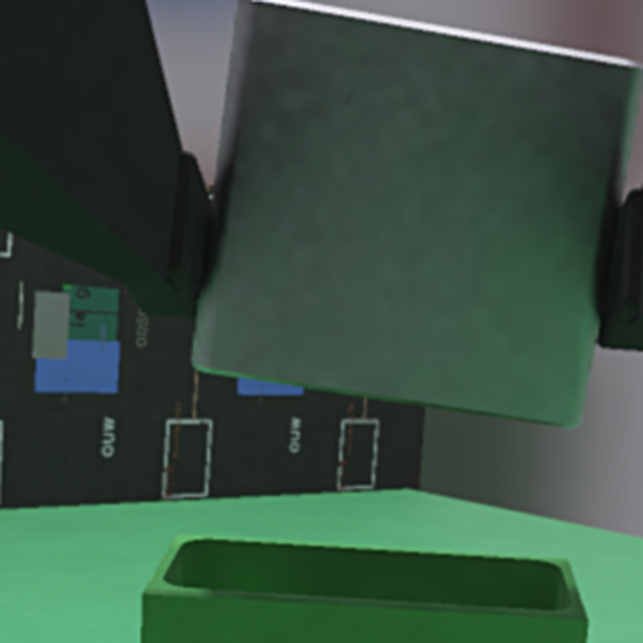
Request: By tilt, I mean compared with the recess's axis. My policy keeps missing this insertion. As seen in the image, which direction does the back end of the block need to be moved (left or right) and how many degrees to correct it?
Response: Left, 5 degrees

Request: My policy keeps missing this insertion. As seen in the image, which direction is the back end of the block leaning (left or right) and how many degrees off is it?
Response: Right, 5 degrees

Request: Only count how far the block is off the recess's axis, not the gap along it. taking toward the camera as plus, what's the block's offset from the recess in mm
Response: -5 mm

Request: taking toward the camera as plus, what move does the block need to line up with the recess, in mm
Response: +5 mm
